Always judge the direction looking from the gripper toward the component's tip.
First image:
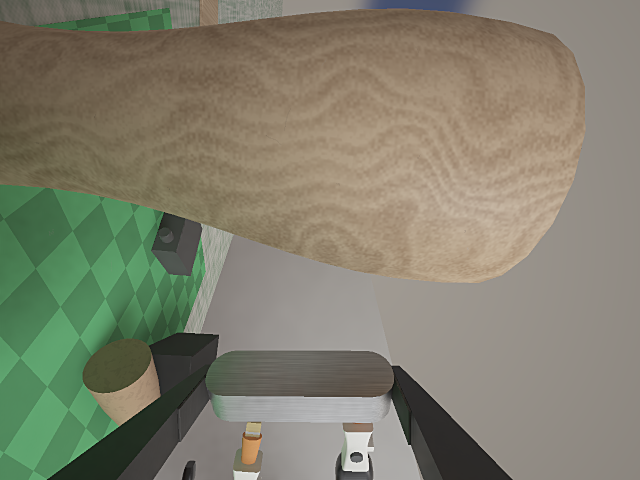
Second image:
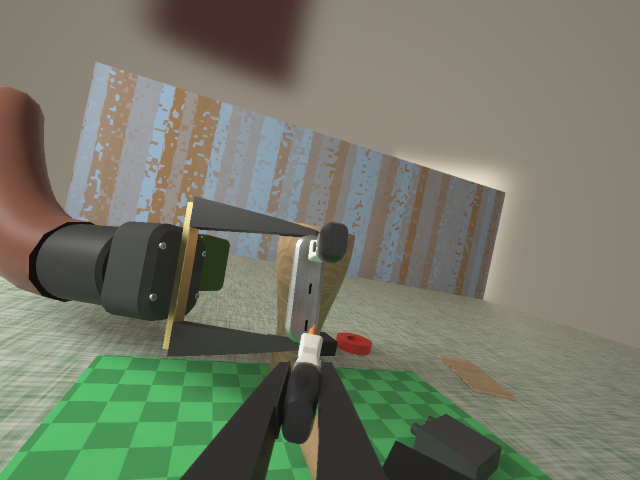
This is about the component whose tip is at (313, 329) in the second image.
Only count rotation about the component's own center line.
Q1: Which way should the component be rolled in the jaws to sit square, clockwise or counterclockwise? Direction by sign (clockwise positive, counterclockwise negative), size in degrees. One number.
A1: -11
